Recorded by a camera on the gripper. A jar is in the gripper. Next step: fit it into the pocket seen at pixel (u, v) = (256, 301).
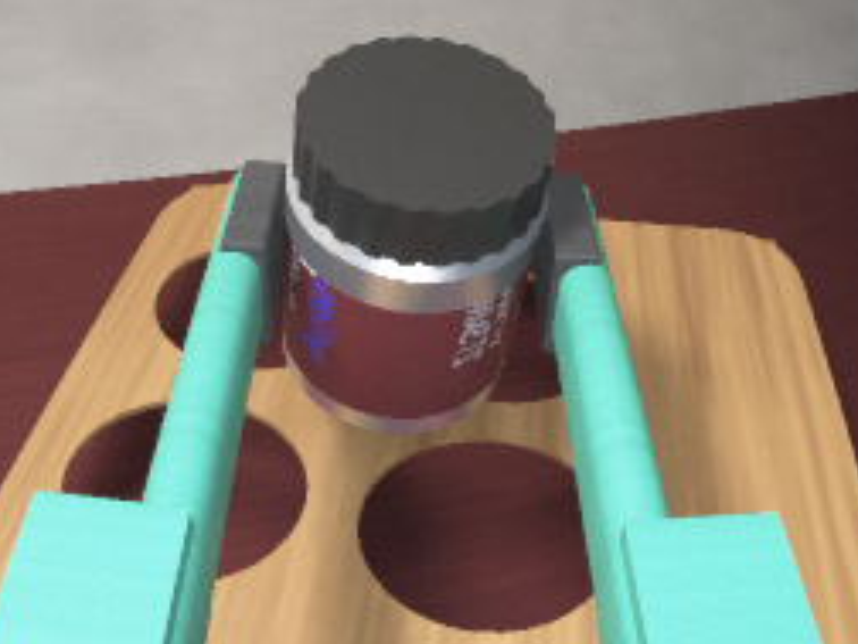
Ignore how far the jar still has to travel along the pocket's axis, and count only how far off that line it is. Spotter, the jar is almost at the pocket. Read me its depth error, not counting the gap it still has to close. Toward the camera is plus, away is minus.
+29.0 mm
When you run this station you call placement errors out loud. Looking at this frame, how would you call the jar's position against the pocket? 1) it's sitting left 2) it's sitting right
2
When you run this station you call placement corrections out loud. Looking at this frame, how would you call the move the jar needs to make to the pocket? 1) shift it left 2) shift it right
1
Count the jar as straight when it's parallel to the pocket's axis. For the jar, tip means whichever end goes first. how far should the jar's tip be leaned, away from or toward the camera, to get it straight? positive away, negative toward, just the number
-13°
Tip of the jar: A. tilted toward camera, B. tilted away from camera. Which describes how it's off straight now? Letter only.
B
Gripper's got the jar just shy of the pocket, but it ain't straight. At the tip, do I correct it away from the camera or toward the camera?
Toward
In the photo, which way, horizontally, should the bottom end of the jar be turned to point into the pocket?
Right
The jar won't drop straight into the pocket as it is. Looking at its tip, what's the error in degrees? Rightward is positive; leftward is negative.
-3°
